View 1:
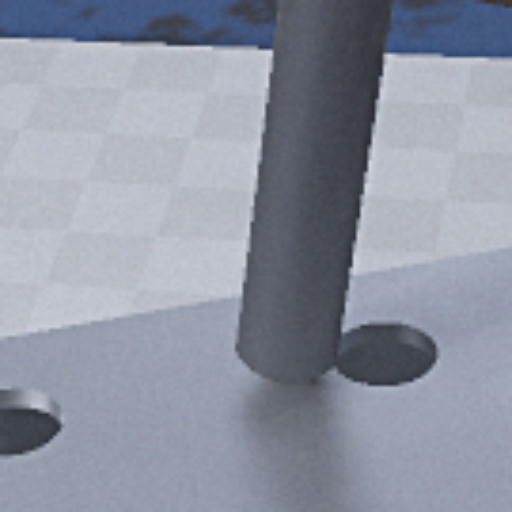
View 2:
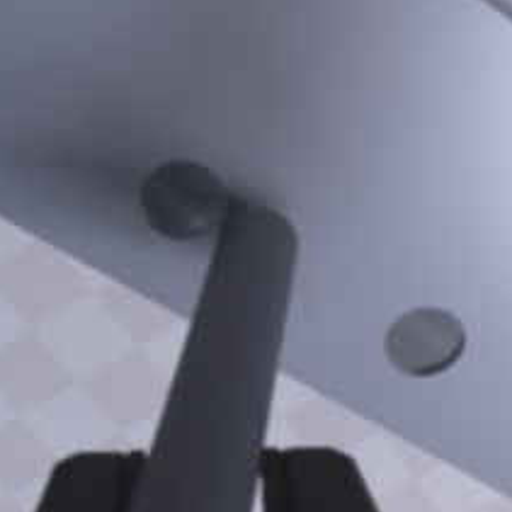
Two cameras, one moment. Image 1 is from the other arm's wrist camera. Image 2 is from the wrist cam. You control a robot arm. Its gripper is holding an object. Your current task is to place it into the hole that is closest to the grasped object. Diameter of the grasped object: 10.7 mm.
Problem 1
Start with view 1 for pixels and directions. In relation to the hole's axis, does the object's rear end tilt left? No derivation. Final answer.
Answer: No
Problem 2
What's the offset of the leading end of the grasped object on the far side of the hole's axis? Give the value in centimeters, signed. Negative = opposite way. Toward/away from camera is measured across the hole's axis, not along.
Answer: -0.41
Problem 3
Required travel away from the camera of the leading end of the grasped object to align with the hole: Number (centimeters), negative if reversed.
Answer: 0.41
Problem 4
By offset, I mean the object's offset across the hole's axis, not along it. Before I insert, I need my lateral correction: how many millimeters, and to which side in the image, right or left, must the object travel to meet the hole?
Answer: 10.4 mm, right
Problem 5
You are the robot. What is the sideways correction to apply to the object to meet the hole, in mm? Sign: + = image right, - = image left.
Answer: +10.4 mm
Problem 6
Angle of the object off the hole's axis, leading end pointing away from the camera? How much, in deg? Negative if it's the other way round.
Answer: -4
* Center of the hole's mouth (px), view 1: (383, 353)
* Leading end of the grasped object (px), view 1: (284, 360)
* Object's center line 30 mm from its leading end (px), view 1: (322, 99)
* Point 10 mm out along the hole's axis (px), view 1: (384, 275)
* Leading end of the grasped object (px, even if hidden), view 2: (258, 242)
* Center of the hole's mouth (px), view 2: (182, 201)
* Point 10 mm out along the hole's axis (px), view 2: (182, 234)
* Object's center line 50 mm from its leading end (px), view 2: (209, 440)
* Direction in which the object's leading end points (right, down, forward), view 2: [0.15, -0.50, 0.85]
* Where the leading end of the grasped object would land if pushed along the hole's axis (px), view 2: (257, 234)
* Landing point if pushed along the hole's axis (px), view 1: (285, 379)
